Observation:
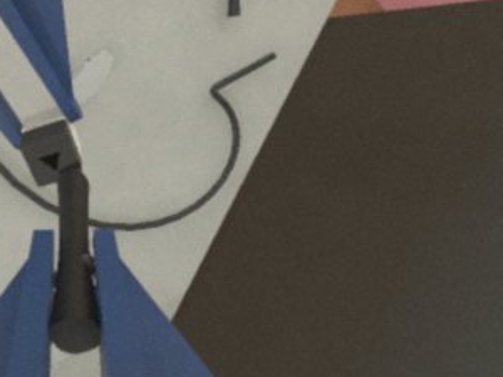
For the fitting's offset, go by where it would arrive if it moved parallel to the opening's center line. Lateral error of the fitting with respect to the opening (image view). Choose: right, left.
Right

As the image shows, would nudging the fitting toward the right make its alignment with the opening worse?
Yes

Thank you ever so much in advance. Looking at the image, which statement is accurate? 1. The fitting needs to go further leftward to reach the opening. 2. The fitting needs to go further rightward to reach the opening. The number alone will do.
1

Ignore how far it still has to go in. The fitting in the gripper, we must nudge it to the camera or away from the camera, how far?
Away from the camera, 3 mm.

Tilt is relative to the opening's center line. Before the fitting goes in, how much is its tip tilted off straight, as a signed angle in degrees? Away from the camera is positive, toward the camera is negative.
+4°

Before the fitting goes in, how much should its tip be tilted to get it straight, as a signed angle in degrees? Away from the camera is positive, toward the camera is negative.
-4°

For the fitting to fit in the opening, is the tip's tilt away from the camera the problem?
Yes

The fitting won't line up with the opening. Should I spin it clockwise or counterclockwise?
Spin it 9° clockwise.

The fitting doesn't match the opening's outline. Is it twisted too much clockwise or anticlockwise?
anticlockwise
